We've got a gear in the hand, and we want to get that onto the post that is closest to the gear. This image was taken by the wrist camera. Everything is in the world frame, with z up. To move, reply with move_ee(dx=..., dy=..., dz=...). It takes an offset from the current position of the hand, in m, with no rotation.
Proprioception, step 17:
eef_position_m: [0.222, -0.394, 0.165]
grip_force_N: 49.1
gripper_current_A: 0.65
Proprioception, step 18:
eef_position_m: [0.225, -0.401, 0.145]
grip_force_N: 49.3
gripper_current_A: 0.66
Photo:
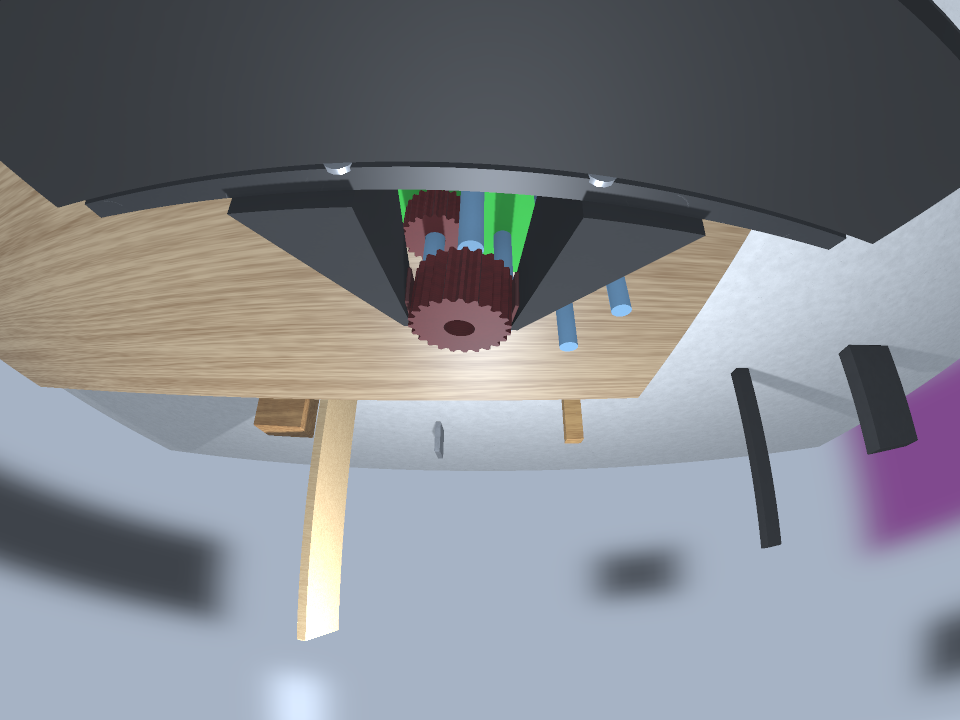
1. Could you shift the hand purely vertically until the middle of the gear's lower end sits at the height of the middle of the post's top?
move_ee(dx=0.000, dy=0.000, dz=-0.012)
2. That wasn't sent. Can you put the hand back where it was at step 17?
move_ee(dx=-0.003, dy=0.007, dz=0.020)
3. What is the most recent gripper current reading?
0.66 A
